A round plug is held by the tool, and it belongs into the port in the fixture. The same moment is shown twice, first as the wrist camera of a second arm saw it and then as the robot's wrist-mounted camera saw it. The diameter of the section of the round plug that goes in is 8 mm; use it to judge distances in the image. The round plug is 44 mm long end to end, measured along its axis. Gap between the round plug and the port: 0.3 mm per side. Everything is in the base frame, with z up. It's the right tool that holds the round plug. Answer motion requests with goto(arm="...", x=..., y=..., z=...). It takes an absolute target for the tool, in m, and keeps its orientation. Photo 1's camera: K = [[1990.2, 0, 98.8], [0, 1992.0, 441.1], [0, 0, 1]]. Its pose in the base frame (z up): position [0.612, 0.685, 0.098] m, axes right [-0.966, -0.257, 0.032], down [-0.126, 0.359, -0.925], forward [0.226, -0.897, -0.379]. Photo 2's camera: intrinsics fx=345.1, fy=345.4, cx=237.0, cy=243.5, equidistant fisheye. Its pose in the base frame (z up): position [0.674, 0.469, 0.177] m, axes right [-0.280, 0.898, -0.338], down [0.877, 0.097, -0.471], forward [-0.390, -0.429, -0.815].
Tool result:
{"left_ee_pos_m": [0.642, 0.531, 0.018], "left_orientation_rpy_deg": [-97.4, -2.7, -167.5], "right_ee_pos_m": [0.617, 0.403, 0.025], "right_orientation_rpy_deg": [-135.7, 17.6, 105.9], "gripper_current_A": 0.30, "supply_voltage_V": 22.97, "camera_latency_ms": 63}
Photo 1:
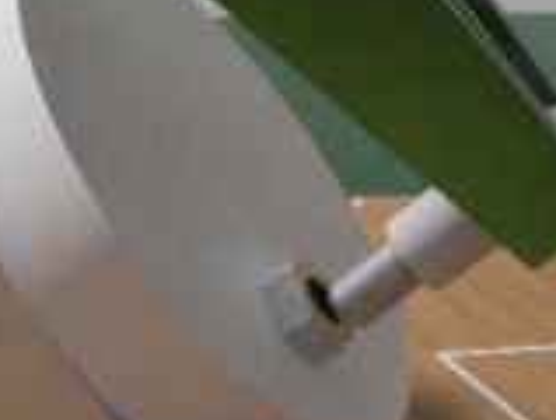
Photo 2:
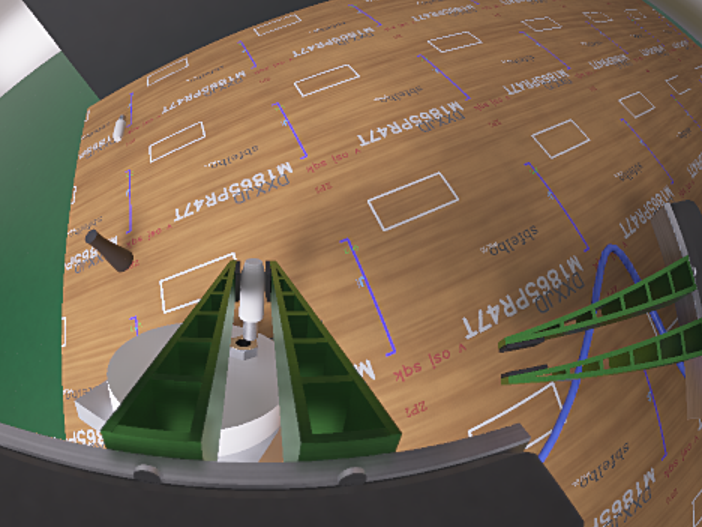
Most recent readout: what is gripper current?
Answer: 0.30 A
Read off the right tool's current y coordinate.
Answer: 0.403 m
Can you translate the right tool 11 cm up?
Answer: goto(arm="right", x=0.617, y=0.403, z=0.135)
